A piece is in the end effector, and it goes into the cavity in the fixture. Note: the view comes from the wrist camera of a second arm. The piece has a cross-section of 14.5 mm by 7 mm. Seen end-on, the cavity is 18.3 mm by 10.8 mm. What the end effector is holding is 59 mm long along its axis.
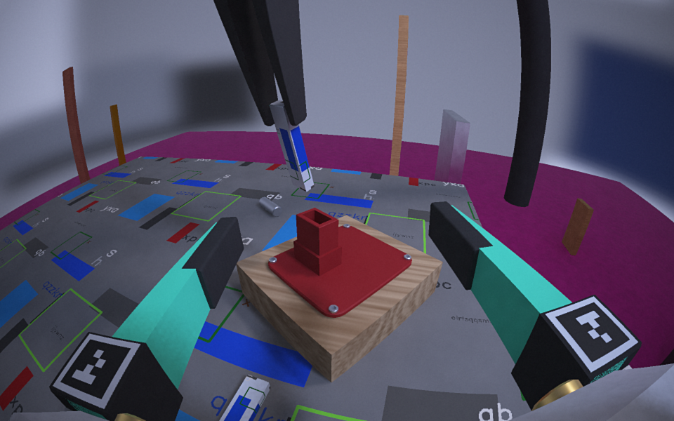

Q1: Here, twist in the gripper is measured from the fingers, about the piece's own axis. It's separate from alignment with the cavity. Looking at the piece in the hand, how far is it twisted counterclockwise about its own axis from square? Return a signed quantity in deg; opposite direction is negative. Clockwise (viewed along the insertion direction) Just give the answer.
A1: -19
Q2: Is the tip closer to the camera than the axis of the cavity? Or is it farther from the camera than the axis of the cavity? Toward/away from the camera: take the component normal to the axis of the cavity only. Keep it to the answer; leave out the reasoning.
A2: Farther
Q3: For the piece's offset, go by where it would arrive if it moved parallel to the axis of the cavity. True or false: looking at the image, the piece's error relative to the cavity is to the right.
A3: False
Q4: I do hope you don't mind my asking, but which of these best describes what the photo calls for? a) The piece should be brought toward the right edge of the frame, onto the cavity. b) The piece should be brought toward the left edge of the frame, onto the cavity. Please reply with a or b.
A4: a
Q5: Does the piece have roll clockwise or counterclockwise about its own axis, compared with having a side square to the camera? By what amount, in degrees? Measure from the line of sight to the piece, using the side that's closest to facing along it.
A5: Counterclockwise, 31°
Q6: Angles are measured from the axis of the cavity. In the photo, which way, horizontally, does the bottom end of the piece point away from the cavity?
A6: Right
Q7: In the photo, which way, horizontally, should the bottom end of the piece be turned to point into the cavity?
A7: Left
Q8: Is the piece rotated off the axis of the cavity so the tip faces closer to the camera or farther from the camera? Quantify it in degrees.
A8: Farther, 14°
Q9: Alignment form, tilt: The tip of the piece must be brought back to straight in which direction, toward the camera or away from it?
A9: The tip must be brought back 14° toward the camera.
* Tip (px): (303, 186)
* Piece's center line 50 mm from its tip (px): (284, 117)
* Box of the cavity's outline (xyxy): [302, 209, 332, 224]
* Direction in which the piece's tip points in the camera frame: [0.16, 0.74, 0.65]
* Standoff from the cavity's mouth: 18.9 mm
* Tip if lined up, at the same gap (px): (316, 190)
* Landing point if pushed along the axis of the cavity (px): (304, 211)
